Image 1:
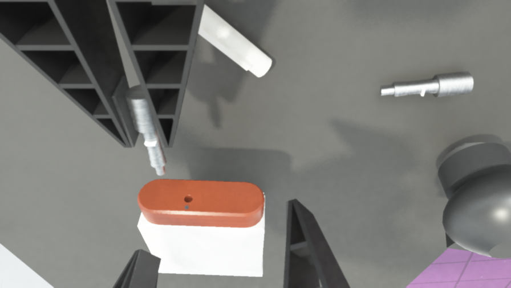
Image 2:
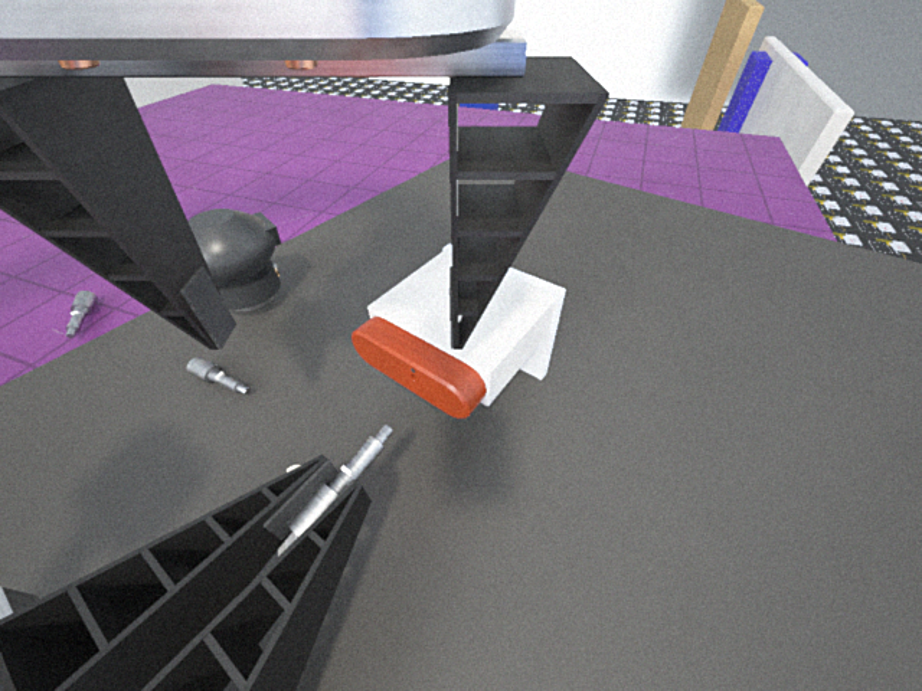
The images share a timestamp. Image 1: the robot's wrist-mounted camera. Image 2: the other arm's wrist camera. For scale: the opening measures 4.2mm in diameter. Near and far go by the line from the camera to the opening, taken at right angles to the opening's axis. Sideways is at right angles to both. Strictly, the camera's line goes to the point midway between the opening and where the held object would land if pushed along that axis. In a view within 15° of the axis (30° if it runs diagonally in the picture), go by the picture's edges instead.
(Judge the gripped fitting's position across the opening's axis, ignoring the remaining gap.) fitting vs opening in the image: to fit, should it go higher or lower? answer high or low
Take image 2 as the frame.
high
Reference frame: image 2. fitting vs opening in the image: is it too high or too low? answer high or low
low
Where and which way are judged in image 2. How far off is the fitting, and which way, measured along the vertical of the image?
7 mm toward the bottom
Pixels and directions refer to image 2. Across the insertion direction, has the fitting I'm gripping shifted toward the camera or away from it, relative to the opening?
It has shifted toward the camera.
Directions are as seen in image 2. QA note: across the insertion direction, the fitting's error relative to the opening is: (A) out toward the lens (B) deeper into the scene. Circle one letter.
A
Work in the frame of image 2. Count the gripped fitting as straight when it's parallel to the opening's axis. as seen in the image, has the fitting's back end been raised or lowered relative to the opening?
it's been lowered.
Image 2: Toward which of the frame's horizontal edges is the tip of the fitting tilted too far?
Toward the top edge
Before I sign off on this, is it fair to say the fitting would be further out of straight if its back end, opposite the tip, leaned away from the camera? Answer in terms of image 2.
Yes
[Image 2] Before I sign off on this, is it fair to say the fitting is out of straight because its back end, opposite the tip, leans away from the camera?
Yes
